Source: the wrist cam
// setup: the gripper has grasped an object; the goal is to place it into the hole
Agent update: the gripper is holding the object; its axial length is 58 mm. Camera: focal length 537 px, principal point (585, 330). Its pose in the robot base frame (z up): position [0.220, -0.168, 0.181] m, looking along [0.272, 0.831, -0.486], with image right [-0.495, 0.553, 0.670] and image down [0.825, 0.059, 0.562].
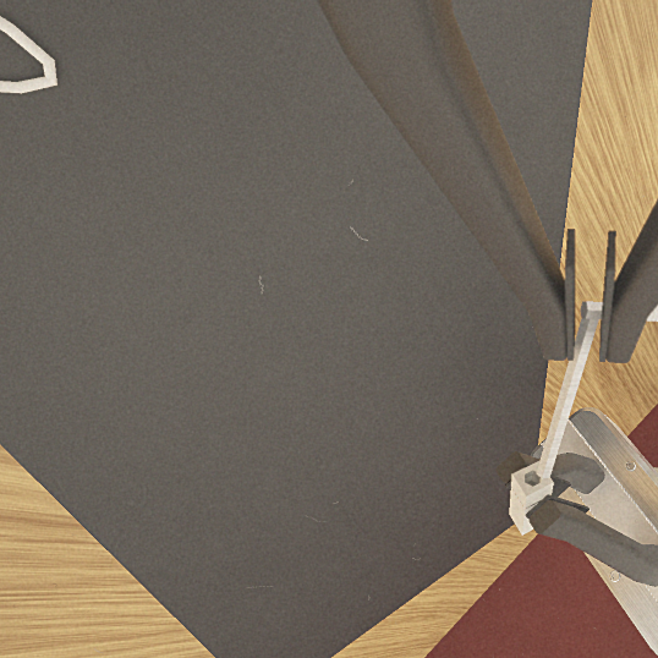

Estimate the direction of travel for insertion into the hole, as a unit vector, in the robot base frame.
[0.85, 0.52, 0.00]
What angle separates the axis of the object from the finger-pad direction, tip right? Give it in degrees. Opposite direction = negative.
-13
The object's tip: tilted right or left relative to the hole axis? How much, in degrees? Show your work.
Tip at (543, 473)
50 mm back along its center line: (587, 329)
If it were straight, that would be at (561, 350)
The difference has a component of 24.2 px right
At about 4.25 px/mm, that's 24.2 / 4.25 = 5.7 mm
Its back end leans asin(5.7 / 50) = 7° that way, so its tip points left
=> Left, 7°
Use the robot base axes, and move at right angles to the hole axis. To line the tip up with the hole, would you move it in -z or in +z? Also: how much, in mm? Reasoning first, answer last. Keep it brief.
Move right ≈ -3.0 mm, along [-0.37, 0.60, 0.71]
Move away from the camera ≈ 0.9 mm, along [-0.37, 0.61, -0.70]
z: -3.0 × 0.71 + 0.9 × -0.7 = -2.8 mm
=> -z, 2.8 mm
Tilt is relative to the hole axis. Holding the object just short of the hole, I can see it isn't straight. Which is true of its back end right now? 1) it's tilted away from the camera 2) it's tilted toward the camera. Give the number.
1
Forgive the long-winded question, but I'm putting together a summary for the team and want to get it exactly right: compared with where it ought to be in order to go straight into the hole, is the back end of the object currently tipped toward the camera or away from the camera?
Away
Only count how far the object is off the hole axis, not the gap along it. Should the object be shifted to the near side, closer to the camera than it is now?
No
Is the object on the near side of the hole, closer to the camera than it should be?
Yes
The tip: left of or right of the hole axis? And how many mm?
Right, 3.0 mm
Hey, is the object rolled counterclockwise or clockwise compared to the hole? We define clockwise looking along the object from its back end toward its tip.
Clockwise
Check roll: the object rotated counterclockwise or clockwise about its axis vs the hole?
Clockwise
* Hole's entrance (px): (532, 478)
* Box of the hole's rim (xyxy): [524, 470, 541, 486]
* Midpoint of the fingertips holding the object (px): (587, 344)
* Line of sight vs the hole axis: 32°
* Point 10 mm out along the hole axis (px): (535, 458)
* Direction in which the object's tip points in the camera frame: [-0.25, 0.83, 0.50]
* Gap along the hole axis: 4.5 mm
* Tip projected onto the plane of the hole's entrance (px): (542, 482)
